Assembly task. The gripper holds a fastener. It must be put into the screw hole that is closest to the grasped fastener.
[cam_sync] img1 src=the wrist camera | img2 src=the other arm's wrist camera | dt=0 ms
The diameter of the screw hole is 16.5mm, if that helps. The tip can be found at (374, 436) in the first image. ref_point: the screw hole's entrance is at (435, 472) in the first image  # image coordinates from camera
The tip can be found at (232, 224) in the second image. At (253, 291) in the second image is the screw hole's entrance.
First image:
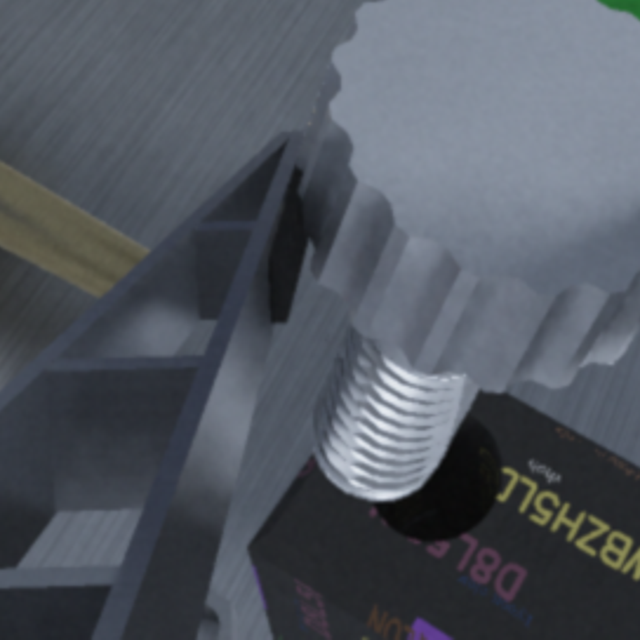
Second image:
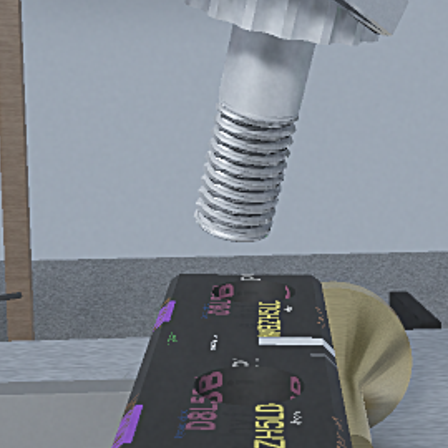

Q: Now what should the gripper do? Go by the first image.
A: Tilt the fastener's rear end 18 degrees left, pivoting on its tip. Move the fastener 7 mm right. Then guide it straight in.
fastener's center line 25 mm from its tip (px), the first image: (432, 316)
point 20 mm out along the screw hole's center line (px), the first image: (429, 392)
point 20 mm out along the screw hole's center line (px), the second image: (254, 191)
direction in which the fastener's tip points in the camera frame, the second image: [-0.20, 0.87, 0.45]
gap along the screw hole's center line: 12 mm
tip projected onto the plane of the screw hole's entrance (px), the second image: (232, 284)
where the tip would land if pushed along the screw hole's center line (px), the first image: (381, 484)
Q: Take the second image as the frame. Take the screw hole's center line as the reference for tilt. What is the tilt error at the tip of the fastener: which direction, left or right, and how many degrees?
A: Left, 11°
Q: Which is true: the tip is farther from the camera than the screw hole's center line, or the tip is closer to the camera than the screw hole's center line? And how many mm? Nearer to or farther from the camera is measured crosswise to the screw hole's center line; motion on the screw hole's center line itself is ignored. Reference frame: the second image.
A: 5 mm farther
